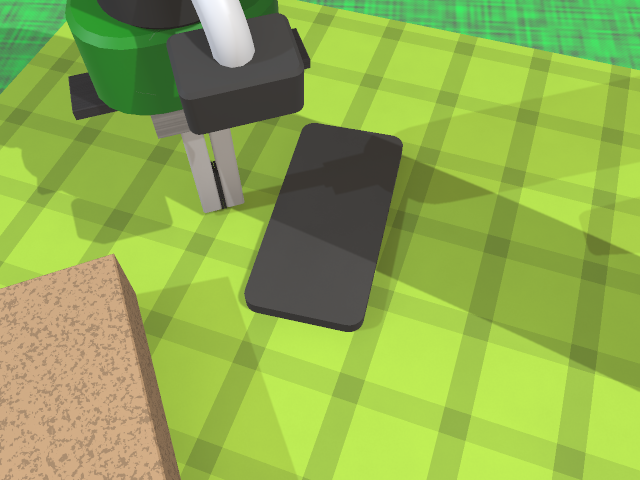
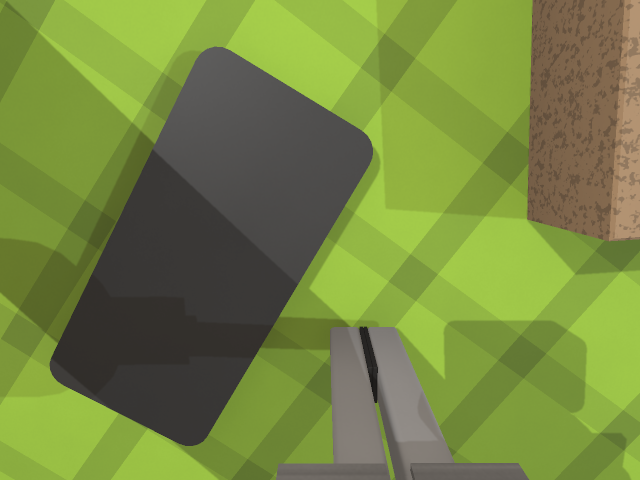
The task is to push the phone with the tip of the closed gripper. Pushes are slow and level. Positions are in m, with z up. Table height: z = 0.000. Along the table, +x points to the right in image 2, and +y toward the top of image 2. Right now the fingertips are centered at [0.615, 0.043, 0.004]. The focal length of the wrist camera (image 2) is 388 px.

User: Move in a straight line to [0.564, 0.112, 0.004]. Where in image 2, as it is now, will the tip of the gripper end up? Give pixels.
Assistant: [216, 149]

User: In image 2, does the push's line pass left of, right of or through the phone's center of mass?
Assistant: Right of it

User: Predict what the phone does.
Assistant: It slides, and turns counterclockwise by about 40° (seen from above).
